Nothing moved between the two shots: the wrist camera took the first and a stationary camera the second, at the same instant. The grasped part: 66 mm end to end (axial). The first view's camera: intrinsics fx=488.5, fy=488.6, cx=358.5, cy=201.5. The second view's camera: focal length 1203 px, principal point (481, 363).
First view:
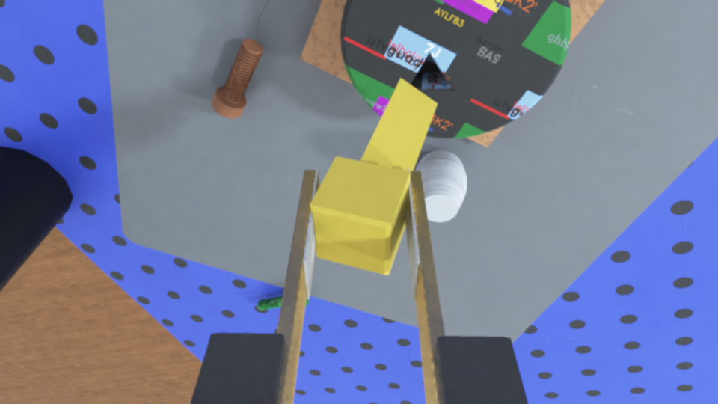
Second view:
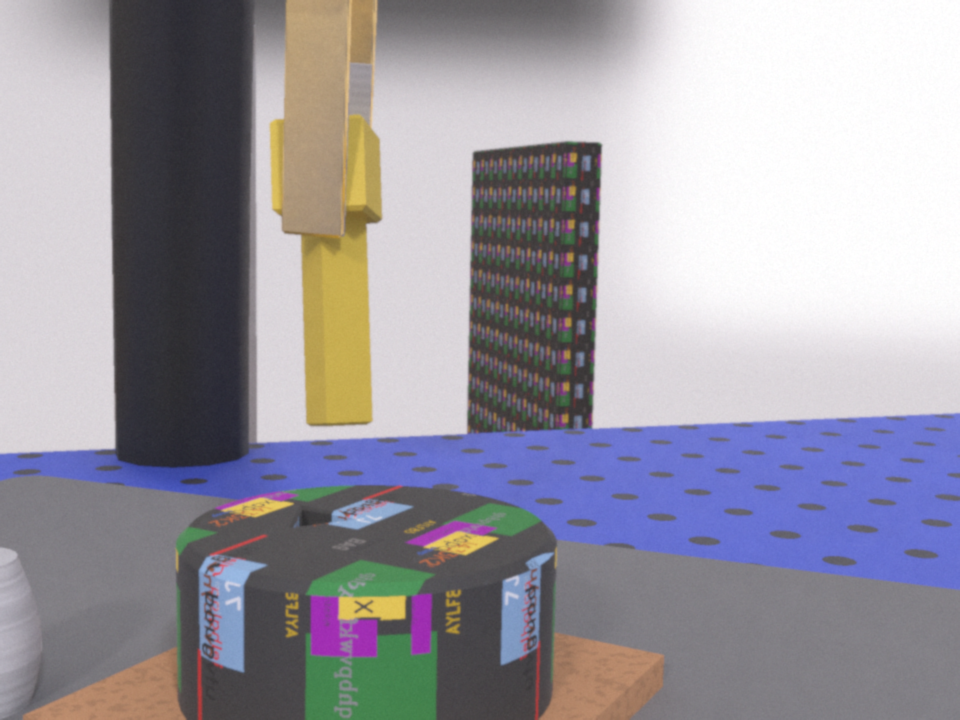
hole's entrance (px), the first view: (429, 78)
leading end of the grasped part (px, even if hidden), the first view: (412, 98)
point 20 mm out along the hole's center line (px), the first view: (426, 106)
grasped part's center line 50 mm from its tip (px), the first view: (368, 200)
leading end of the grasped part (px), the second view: (335, 425)
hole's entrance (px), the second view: (319, 516)
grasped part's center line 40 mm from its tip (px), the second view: (329, 243)
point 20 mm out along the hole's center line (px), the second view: (319, 425)
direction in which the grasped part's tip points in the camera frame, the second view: [0.03, 1.00, -0.04]
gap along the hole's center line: 19.1 mm
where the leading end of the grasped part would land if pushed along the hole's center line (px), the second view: (334, 511)
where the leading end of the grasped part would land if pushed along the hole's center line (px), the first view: (416, 71)

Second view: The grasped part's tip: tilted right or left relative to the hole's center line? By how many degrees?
right, 2 degrees

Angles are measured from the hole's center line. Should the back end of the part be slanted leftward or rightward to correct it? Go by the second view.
It should be slanted rightward.

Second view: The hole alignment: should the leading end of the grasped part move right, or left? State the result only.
left

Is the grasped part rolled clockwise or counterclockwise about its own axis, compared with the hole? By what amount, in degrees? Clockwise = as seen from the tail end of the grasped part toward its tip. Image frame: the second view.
counterclockwise, 24 degrees

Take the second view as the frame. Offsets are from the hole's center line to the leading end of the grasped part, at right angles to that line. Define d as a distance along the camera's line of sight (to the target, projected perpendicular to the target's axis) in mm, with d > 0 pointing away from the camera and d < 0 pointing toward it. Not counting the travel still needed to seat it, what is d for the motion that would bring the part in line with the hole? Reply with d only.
-4.4

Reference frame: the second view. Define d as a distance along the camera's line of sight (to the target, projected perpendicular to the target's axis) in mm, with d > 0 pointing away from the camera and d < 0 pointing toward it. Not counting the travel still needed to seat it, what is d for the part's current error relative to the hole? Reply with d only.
4.4

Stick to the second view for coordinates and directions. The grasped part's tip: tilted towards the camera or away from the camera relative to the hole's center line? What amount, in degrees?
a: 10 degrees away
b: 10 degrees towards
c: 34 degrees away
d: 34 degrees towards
b

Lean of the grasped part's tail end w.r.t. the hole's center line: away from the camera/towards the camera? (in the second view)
away

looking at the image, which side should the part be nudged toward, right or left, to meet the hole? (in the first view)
right

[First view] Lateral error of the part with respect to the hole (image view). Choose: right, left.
Left

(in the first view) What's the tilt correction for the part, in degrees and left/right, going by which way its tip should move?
10° left

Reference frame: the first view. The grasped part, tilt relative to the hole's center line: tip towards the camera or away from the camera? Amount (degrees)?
towards, 4 degrees
